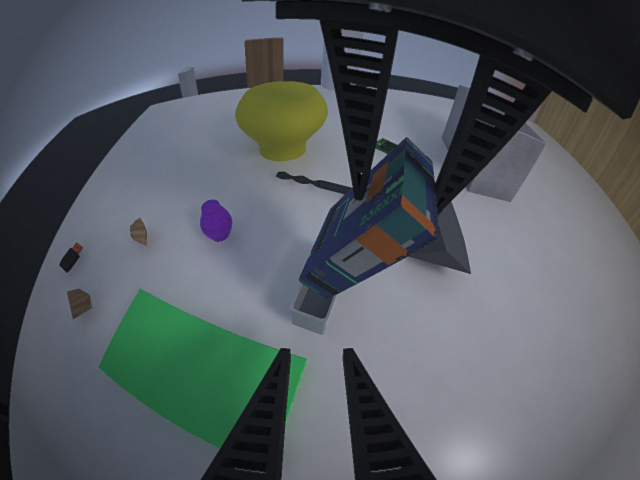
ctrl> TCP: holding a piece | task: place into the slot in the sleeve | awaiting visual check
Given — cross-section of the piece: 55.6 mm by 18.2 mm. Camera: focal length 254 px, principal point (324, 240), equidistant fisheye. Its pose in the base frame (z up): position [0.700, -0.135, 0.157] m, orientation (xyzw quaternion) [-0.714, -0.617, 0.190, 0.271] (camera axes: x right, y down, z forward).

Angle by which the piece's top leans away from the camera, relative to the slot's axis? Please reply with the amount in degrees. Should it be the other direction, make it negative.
-2

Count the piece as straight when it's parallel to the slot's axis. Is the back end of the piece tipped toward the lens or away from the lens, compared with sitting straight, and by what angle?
Toward the lens, 2°

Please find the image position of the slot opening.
(325, 273)

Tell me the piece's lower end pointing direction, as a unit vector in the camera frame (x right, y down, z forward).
[-0.54, 0.45, 0.71]

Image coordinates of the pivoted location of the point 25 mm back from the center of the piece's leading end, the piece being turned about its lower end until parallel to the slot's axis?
(334, 216)

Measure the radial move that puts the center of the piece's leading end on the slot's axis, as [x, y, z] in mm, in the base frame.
[0.6, -1.1, 0.0]

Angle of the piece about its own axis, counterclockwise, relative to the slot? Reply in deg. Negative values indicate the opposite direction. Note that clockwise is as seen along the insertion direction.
1

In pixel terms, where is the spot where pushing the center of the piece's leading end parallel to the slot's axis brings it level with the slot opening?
(326, 272)

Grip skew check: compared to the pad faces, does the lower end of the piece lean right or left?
Left

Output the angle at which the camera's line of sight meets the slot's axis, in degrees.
31

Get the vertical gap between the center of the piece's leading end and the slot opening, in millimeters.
25

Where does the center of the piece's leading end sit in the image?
(329, 248)

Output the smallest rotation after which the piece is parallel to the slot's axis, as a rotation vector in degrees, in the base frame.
[28, -10, 0]

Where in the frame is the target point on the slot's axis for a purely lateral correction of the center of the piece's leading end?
(328, 249)
